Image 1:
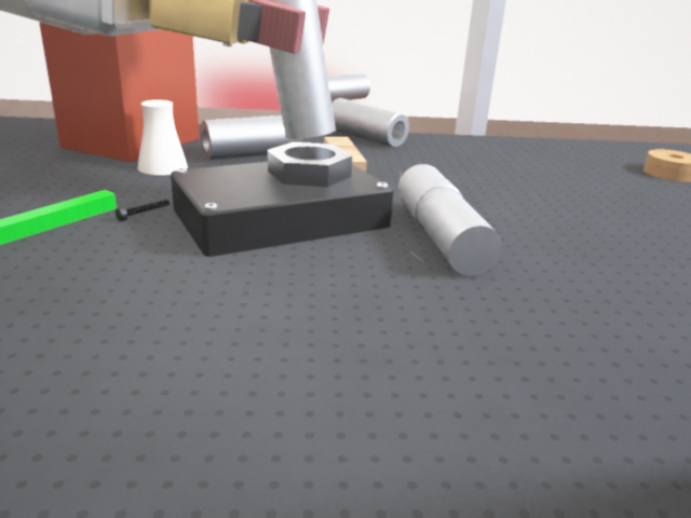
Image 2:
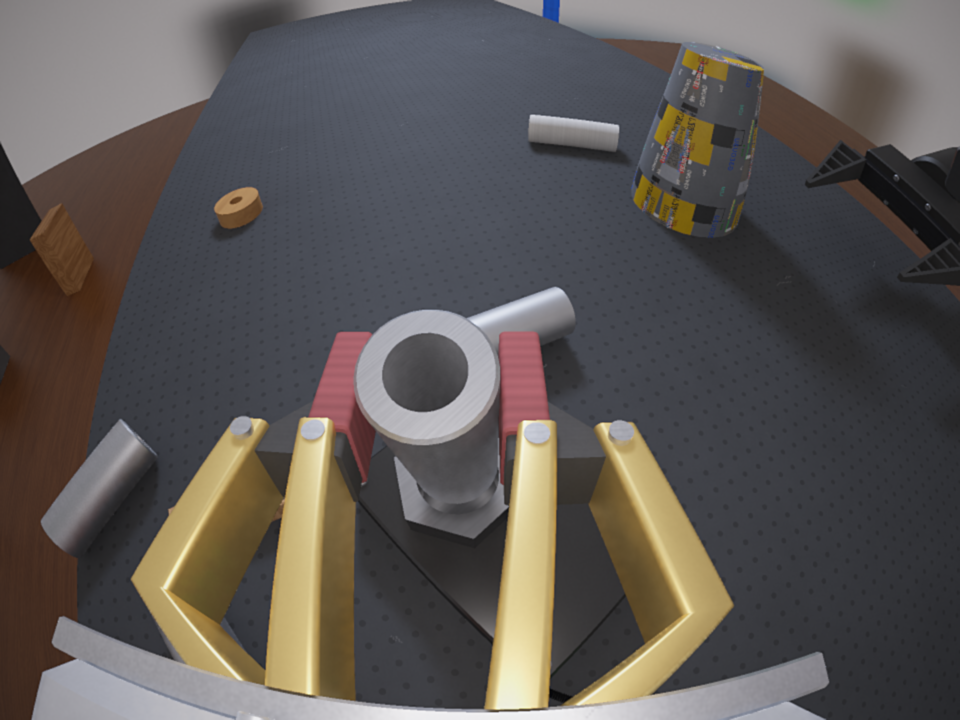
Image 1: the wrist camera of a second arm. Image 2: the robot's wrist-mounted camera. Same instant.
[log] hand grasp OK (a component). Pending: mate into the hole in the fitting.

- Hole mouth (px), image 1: (310, 152)
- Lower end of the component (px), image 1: (310, 133)
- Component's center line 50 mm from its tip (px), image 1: (294, 37)
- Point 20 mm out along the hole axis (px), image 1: (310, 117)
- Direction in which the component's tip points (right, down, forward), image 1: [0.14, 0.92, 0.37]
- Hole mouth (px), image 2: (457, 475)
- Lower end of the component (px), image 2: (455, 461)
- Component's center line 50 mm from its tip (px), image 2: (437, 409)
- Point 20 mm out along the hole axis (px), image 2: (453, 449)
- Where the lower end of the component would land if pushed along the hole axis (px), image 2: (457, 475)
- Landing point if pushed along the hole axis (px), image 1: (309, 152)
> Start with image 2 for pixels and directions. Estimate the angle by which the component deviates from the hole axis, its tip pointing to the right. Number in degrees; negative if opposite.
3
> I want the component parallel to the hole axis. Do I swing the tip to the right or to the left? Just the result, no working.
Left
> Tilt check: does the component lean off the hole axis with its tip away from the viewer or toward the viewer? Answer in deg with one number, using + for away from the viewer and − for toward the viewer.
12
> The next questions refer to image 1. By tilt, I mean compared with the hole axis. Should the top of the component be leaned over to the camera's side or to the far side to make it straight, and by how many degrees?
To the camera's side, 5 degrees.
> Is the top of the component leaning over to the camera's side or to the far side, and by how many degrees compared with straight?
To the far side, 5 degrees.
